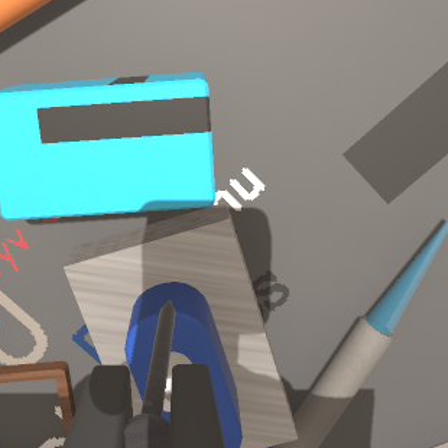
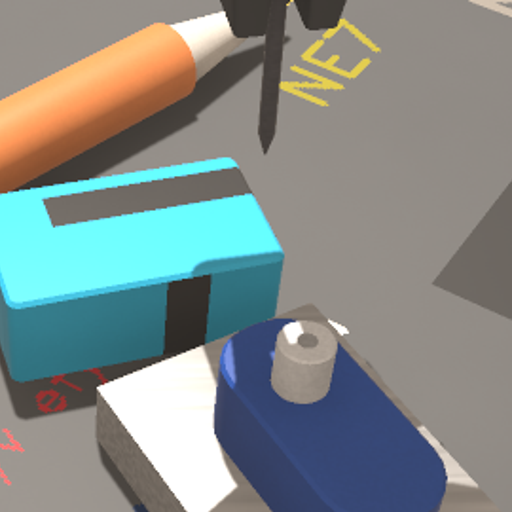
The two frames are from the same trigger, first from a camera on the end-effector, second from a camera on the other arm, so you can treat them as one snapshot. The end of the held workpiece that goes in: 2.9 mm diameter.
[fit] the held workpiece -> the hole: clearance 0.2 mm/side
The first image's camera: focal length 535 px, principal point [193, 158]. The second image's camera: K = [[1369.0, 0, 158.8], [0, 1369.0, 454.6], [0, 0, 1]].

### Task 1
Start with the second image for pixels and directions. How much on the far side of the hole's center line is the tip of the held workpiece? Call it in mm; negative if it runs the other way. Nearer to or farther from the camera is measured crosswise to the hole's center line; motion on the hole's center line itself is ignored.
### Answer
28.8
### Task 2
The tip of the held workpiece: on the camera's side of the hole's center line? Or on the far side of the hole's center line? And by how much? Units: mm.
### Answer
28.8 mm to the far side
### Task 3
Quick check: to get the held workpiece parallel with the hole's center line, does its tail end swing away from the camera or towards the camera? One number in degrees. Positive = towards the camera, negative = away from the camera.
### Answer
-1
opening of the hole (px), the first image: [171, 395]
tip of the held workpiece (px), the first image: [169, 300]
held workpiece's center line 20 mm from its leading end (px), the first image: [159, 364]
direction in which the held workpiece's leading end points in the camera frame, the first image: [0.04, -0.24, 0.97]
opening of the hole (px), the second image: [307, 340]
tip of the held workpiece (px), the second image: [264, 153]
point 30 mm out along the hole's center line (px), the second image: [334, 191]
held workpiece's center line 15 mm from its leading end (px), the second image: [271, 76]
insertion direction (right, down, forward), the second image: [-0.04, 0.64, 0.77]
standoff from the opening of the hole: 12.8 mm
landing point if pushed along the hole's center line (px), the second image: [257, 213]
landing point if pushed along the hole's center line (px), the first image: [172, 271]
